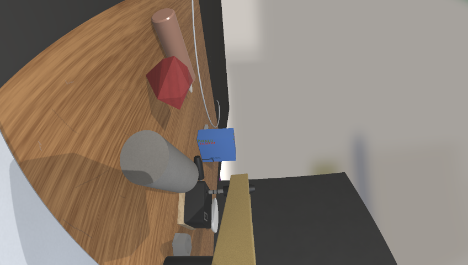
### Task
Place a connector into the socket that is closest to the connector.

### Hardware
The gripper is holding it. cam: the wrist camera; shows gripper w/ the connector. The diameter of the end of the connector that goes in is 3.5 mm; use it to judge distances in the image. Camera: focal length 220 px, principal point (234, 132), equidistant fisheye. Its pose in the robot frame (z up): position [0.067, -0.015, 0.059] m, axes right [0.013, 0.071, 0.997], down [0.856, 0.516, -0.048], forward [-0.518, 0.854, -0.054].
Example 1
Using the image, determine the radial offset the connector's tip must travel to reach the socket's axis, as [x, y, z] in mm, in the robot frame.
[-1.3, 1.3, 0.0]

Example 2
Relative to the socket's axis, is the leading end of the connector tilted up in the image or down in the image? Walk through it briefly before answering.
Leading end at (208, 192)
30 mm back along its center line: (241, 189)
If it were straight, that would be at (242, 191)
The difference has a component of 1.9 px up in the image
At about 1.12 px/mm, that's 1.9 / 1.12 = 1.7 mm
Its rear end leans asin(1.7 / 30) = 3° that way, so its leading end points down in the image
=> Down

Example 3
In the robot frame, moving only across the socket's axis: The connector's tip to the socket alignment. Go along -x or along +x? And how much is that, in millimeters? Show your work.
Move down in the image ≈ -0.9 mm, along [0.96, 0.27, 0.00]
Move farther from the camera ≈ 1.6 mm, along [-0.27, 0.96, 0.00]
x: -0.9 × 0.96 + 1.6 × -0.27 = -1.3 mm
=> 1.3 mm -x

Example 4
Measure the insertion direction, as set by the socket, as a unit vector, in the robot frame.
[0.00, 0.00, -1.00]

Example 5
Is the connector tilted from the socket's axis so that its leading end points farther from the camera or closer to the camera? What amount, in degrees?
Hard to tell from this view: somewhere between 16° closer and 12° farther. I'd look again from closer, or from another side.

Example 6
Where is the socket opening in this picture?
(206, 191)

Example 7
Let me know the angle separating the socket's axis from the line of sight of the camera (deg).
79

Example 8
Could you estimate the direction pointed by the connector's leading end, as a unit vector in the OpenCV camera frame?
[-0.99, 0.11, 0.07]

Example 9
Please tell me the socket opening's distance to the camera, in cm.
20.2 cm

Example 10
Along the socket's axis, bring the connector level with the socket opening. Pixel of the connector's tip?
(206, 192)

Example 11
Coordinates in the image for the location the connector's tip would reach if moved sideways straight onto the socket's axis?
(208, 191)
